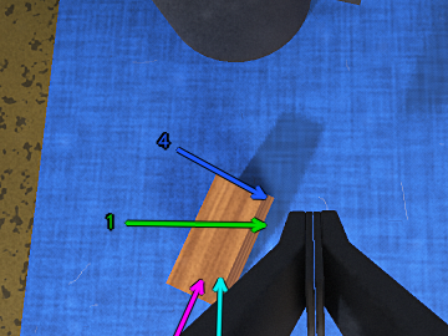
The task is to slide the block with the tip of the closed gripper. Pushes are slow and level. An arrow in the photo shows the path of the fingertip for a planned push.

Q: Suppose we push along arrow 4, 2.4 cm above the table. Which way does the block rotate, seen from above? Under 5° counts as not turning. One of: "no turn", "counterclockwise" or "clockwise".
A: clockwise
